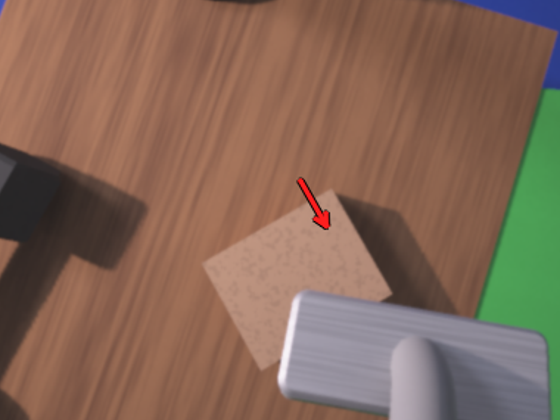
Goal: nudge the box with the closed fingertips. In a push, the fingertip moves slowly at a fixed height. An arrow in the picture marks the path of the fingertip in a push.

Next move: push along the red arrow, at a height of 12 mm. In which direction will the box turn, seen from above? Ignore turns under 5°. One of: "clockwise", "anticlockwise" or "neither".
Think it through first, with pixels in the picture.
The push goes from (300, 180) to (326, 226).
In the picture, it goes mostly down.
The center of mass is at (298, 275).
The push's line passes right of the center of mass.
Pushing down, right of the center of mass, turns it clockwise.
Answer: clockwise
